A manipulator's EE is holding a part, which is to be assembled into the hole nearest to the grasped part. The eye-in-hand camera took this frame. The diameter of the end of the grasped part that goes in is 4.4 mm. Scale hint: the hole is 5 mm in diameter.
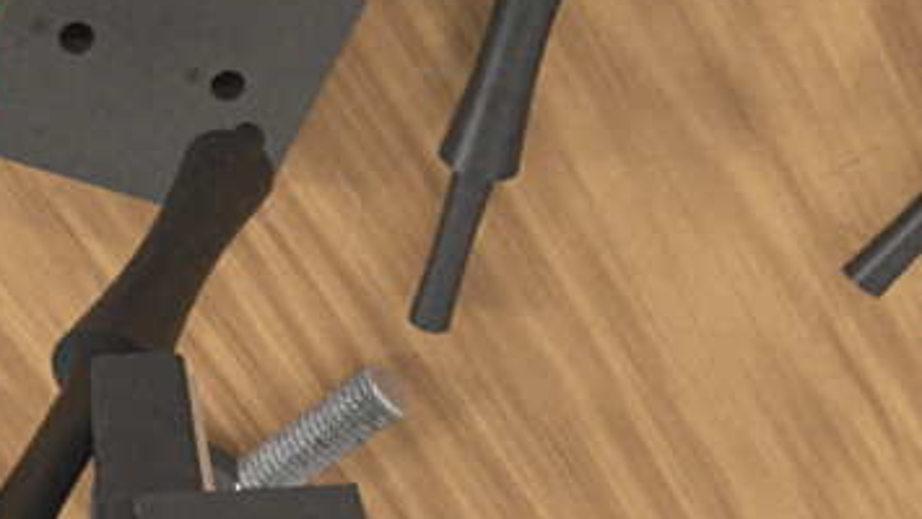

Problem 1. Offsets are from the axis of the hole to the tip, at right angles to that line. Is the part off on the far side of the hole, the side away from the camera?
No
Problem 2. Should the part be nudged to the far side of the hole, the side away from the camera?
Yes
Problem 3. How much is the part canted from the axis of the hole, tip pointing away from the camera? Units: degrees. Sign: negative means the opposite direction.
8
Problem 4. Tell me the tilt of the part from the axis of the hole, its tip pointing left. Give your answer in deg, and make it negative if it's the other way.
-22
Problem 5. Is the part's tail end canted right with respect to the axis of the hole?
No
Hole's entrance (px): [228, 86]
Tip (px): [249, 136]
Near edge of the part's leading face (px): [246, 121]
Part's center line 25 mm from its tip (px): [189, 235]
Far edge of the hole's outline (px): [231, 101]
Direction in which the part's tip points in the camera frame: [0.37, -0.48, 0.79]
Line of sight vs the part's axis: 32°
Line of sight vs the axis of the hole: 30°
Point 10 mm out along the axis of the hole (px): [237, 122]
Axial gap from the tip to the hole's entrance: 15.5 mm
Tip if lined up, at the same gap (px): [242, 144]
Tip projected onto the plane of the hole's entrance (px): [234, 78]
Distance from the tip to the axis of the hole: 1.5 mm
